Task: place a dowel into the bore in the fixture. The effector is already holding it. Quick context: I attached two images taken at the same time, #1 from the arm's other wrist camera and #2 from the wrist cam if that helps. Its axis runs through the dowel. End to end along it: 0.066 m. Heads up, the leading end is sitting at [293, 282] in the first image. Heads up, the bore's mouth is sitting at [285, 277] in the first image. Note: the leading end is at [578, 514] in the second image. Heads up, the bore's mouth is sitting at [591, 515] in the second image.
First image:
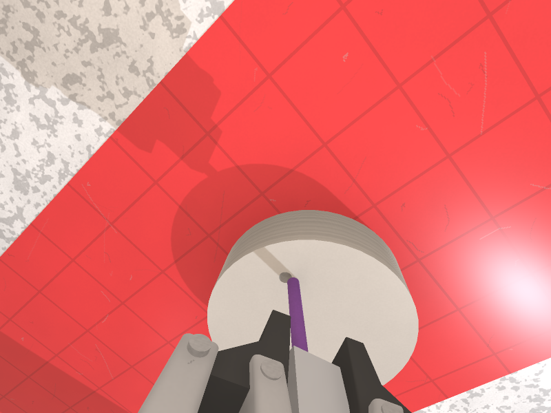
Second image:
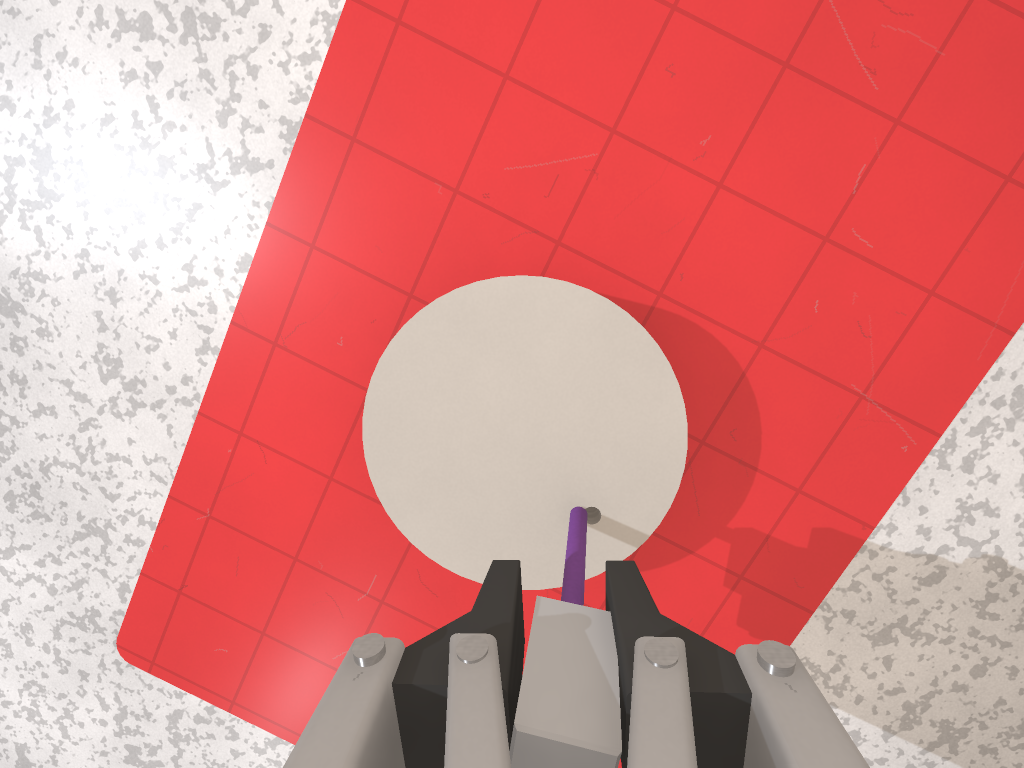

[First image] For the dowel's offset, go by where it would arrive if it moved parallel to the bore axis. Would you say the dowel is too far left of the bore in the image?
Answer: No

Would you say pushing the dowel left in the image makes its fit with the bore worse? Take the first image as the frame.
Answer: No

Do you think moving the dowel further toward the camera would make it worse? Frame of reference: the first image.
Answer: No

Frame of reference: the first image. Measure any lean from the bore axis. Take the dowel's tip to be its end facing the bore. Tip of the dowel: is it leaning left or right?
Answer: Left.

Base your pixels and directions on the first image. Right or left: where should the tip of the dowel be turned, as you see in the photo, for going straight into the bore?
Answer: right

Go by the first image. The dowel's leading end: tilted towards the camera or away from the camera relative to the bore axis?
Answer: Away

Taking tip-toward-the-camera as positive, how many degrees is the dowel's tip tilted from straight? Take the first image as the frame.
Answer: -3 degrees

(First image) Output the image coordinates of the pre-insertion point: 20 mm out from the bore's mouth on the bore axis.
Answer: [280, 315]

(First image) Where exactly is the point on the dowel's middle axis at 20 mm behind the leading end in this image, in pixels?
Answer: [296, 318]

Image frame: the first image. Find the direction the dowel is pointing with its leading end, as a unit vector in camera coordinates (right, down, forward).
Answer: [0.00, -0.35, 0.94]

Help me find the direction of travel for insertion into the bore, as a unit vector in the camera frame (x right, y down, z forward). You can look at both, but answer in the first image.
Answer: [0.12, -0.39, 0.91]

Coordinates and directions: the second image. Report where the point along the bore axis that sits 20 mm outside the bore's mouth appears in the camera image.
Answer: [598, 556]

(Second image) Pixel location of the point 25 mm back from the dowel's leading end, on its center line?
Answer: [574, 576]

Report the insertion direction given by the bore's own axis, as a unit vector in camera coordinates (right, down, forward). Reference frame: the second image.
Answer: [0.08, -0.18, 0.98]

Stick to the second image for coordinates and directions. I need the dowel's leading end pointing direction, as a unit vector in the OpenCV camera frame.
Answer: [0.16, -0.27, 0.95]

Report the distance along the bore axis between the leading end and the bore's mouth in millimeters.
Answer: 0 mm

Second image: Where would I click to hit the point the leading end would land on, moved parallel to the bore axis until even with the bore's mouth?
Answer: [578, 513]

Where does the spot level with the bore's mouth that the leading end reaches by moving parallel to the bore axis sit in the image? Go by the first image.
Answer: [293, 281]

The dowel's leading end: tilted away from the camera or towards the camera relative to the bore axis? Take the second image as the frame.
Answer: Towards
